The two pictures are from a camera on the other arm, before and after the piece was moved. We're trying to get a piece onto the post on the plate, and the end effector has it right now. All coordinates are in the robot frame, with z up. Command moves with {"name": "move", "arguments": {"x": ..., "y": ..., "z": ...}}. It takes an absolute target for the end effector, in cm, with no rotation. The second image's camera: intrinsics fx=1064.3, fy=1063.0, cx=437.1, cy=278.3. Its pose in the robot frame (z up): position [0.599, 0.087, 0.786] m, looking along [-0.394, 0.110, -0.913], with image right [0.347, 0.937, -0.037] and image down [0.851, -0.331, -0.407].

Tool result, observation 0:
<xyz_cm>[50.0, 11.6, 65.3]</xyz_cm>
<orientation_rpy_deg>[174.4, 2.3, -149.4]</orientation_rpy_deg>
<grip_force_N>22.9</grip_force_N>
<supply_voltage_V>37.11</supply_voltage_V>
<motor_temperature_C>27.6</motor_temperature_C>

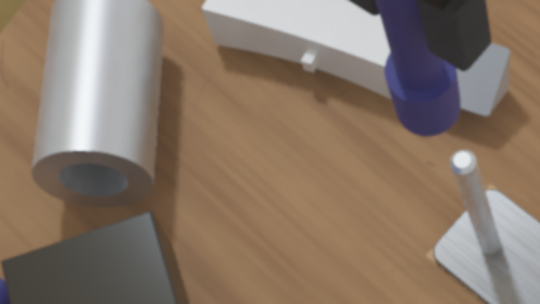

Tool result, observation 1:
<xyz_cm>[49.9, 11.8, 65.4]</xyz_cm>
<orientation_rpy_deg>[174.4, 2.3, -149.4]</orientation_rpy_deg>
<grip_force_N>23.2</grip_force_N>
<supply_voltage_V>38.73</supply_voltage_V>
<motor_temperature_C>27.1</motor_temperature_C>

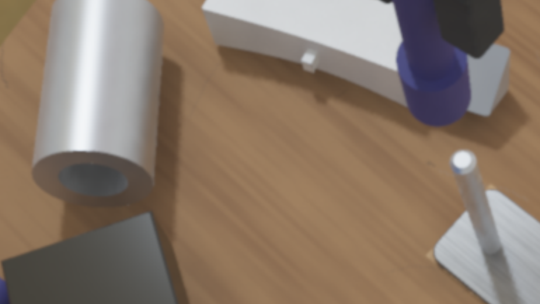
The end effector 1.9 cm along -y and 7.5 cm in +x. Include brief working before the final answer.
Now at [49.9, 11.8, 65.4]
Move by [7.5, -1.9, 0.0]
x: 49.9 + 7.5 = 57.4
y: 11.8 - 1.9 = 9.9
z: 65.4 + 0.0 = 65.4
Answer: {"name": "move", "arguments": {"x": 57.4, "y": 9.9, "z": 65.4}}
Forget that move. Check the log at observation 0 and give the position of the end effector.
[50.0, 11.6, 65.3]
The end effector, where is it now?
[49.9, 11.8, 65.4]
